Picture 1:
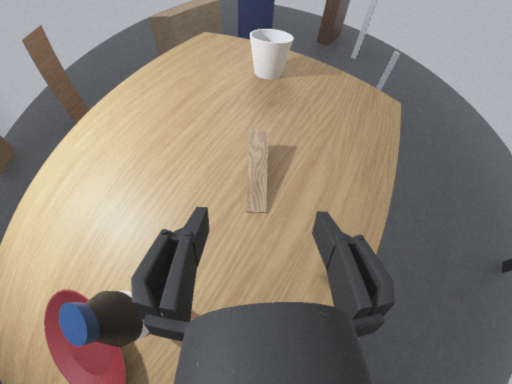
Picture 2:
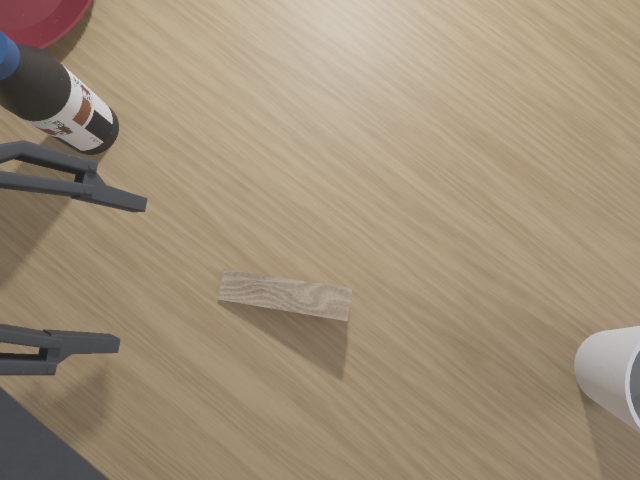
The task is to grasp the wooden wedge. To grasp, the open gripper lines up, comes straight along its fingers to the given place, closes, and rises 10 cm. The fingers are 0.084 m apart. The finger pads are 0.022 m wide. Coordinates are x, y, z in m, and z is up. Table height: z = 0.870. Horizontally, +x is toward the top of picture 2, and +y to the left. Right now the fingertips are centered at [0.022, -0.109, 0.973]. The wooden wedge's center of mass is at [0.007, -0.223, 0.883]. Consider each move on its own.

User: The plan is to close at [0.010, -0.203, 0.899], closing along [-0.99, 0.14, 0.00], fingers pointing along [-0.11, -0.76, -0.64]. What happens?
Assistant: The fingers miss it, and close on air.

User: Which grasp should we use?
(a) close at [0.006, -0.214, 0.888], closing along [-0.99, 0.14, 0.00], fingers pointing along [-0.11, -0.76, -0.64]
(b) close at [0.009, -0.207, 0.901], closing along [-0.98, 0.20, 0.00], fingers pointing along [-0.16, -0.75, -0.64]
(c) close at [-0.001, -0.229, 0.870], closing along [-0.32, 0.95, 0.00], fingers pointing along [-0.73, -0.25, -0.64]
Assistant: (a)

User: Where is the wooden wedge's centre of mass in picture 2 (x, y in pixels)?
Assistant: [301, 296]

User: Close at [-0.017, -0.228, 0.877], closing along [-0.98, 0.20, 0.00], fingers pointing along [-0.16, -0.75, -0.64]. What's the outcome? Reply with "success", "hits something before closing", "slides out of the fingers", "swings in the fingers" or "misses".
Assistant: hits something before closing

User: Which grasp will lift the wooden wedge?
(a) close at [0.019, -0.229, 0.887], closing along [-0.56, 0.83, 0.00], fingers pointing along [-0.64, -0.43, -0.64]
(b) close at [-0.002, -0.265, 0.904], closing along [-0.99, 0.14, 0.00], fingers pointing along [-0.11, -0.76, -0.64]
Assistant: (b)
